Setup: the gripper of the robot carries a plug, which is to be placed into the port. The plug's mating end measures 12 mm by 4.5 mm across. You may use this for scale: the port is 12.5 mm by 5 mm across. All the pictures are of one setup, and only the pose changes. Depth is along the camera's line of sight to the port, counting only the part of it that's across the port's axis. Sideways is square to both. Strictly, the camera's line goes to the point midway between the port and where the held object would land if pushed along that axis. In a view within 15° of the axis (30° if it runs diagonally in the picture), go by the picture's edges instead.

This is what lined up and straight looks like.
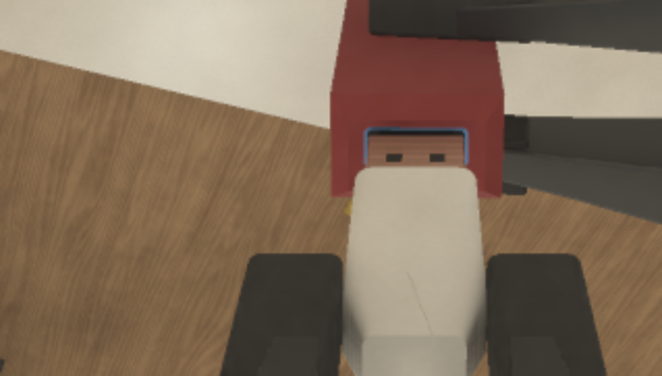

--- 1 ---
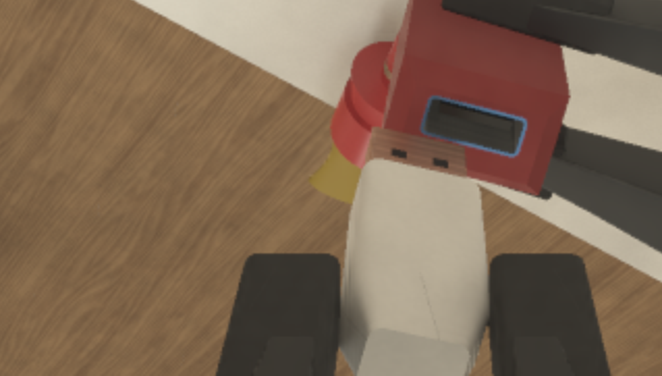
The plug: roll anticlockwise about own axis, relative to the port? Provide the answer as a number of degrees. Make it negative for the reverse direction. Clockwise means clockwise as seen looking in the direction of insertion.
0
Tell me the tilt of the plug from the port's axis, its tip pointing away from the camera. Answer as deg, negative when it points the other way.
0
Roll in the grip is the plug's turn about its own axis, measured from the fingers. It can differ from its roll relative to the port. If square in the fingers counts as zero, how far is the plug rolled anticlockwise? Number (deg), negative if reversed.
-14
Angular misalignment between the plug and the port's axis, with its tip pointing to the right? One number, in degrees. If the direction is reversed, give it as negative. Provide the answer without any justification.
-3
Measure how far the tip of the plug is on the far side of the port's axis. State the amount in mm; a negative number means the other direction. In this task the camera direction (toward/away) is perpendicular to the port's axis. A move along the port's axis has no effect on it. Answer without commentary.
+2.2
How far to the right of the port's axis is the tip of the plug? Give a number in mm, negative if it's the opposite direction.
-7.3
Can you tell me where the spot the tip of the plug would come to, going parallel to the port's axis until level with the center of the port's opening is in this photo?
x=416, y=137

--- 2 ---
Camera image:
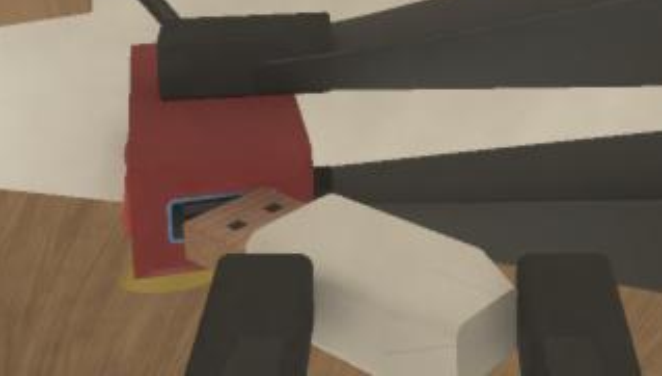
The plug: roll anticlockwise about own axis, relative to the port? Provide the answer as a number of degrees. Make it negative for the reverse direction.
0
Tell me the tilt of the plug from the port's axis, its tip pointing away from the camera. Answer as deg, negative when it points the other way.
+2
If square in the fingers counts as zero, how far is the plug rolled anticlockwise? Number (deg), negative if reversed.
+4
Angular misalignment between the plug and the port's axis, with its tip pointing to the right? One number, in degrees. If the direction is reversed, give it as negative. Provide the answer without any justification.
-35
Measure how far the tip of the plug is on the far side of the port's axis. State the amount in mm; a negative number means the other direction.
-1.8
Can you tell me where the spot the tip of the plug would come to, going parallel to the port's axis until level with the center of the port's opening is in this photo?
x=222, y=201

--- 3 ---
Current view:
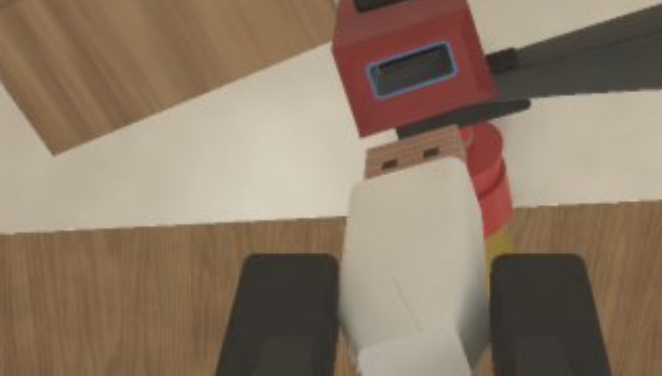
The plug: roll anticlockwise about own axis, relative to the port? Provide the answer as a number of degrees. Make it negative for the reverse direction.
0
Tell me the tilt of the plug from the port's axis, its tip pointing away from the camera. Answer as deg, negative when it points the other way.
-9
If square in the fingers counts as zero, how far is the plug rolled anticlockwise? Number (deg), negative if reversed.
+18
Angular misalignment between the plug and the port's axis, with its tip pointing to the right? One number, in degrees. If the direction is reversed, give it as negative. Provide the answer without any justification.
+3
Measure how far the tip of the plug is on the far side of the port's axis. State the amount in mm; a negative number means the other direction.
+2.2
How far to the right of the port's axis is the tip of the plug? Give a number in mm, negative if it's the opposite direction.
-0.6
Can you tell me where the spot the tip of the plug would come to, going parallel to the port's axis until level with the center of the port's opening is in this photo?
x=409, y=84

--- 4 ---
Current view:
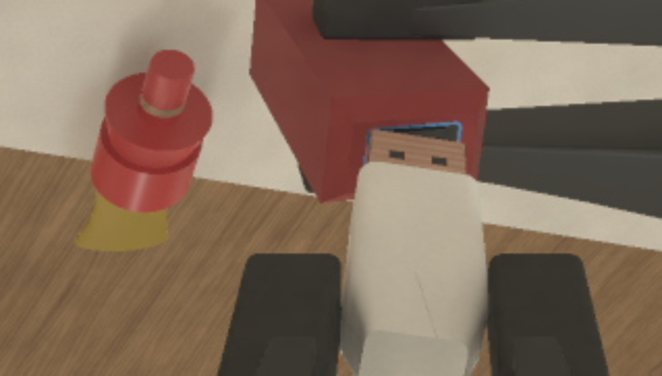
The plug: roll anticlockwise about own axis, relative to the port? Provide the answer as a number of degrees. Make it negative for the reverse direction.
-3
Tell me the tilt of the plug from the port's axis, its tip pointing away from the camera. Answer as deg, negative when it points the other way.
+12
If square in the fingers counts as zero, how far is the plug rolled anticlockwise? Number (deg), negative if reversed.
-9
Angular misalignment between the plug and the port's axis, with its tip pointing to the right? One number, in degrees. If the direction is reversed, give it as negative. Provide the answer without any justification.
+18
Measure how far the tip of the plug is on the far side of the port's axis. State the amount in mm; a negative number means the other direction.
-1.7
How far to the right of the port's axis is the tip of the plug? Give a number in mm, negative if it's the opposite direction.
-0.3
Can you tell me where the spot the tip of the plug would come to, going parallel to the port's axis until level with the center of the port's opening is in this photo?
x=405, y=137

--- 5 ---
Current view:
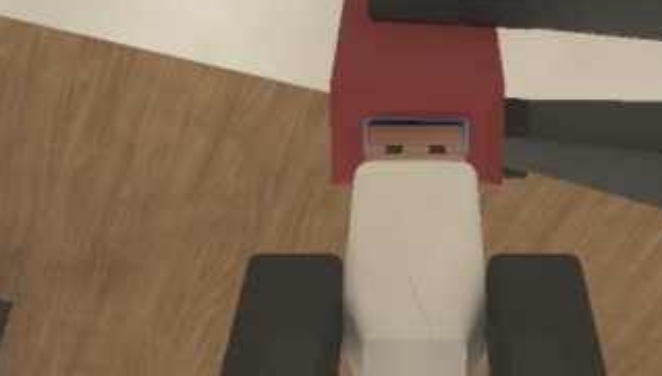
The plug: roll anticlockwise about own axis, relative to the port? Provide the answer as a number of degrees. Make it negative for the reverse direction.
0
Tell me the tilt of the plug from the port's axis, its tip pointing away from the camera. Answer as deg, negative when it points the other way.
0
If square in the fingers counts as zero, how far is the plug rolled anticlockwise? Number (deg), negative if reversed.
0
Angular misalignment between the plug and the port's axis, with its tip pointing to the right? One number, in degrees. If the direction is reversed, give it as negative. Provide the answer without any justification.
0
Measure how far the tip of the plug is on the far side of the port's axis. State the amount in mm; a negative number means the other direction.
-0.1
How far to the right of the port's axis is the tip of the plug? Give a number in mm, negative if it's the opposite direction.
0.0
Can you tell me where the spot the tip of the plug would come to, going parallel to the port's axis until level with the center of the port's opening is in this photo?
x=416, y=137

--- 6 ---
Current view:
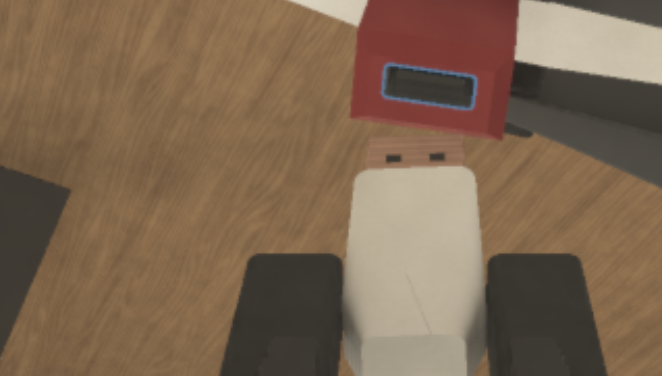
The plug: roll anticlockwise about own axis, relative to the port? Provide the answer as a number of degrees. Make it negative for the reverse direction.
+8
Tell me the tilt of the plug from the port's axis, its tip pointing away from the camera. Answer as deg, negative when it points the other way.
+6
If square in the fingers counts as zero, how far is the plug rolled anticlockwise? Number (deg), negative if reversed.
+3
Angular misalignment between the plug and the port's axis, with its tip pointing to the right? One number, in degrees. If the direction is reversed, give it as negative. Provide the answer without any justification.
-6
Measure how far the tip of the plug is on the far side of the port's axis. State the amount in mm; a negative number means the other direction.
0.0
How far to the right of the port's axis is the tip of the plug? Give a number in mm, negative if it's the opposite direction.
+0.1
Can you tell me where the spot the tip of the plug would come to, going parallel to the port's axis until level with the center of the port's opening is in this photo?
x=429, y=86

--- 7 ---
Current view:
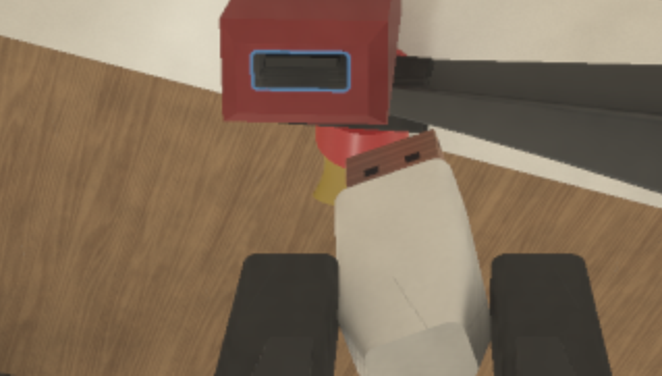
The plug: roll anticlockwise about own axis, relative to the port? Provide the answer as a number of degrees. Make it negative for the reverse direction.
+18
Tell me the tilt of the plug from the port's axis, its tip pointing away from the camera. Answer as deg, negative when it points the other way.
+1
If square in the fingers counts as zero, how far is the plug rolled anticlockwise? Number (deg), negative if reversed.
+18
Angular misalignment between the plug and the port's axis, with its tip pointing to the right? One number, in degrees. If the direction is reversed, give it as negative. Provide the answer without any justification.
-6
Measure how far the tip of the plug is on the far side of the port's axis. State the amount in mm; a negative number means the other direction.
+5.6
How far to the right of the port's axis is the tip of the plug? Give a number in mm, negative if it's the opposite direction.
+14.2
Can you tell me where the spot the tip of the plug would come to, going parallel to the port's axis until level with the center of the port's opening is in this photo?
x=397, y=129
